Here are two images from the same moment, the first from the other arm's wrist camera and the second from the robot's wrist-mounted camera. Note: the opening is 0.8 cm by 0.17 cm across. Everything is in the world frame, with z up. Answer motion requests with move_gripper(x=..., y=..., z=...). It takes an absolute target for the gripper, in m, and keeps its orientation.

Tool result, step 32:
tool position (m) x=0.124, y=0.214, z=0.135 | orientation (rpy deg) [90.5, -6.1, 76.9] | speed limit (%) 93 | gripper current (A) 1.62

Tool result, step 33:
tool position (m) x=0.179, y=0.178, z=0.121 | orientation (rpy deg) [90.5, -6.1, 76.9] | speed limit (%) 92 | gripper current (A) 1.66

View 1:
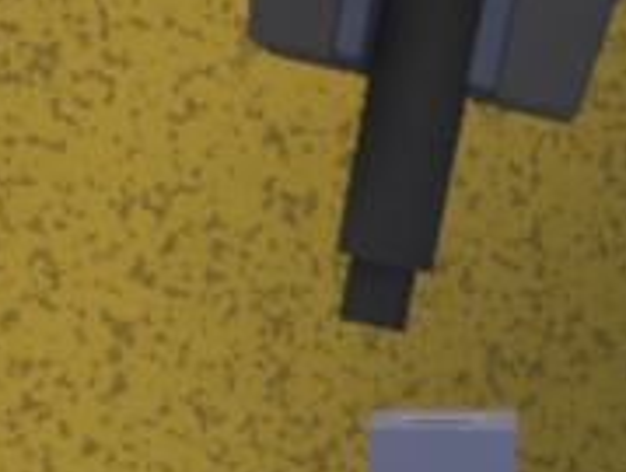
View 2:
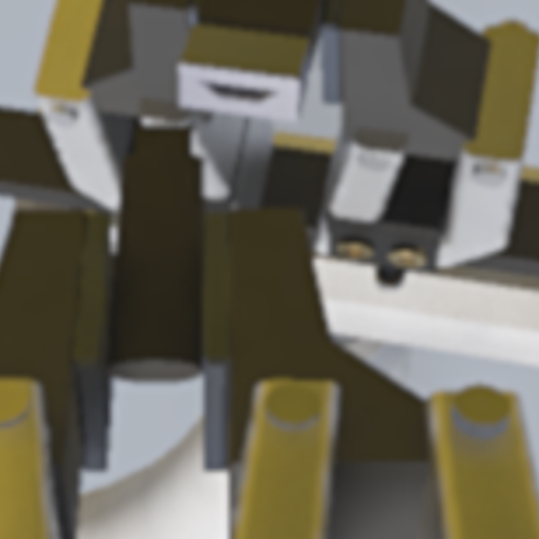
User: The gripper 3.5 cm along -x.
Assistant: move_gripper(x=0.144, y=0.178, z=0.121)
